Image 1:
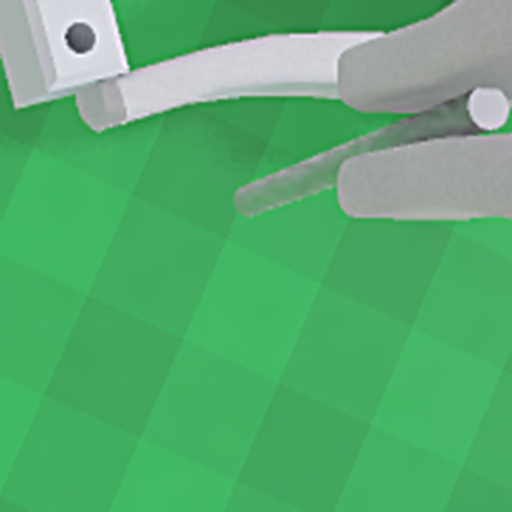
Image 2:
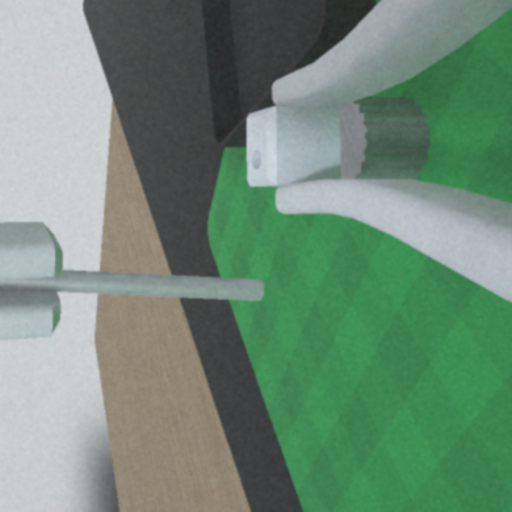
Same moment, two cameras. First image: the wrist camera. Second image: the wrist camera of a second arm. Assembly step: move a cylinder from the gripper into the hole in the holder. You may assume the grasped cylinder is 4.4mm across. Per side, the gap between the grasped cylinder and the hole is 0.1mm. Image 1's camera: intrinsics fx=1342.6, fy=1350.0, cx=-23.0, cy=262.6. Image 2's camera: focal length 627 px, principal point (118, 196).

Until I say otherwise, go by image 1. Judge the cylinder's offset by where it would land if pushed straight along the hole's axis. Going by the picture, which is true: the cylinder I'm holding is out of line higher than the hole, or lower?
lower

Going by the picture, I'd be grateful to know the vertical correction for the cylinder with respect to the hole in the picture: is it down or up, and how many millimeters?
Up, 30.3 mm

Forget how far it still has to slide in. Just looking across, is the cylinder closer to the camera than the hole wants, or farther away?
farther away

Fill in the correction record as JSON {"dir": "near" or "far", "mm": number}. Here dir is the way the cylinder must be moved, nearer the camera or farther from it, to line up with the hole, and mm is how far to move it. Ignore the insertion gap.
{"dir": "near", "mm": 13.1}

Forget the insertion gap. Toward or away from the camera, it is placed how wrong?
Too far away from the camera

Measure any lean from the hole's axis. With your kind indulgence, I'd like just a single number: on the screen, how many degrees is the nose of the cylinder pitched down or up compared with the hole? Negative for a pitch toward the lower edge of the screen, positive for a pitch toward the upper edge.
-5°
